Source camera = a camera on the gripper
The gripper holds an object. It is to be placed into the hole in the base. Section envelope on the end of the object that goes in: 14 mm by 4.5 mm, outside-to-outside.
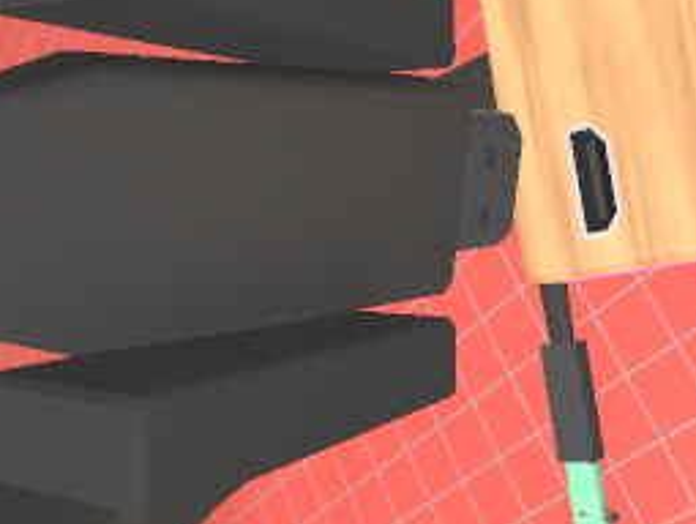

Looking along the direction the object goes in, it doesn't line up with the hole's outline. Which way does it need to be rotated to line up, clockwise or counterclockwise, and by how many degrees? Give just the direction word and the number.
counterclockwise 24
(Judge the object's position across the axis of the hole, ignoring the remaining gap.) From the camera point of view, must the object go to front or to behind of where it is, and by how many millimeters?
To behind, 3 mm
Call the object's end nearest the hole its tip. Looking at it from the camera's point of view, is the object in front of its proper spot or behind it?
front
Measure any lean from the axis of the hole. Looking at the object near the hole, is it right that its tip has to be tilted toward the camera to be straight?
No
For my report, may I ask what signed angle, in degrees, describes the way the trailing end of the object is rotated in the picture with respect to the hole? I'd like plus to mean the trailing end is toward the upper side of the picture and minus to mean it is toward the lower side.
-4°
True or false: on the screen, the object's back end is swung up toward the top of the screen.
False
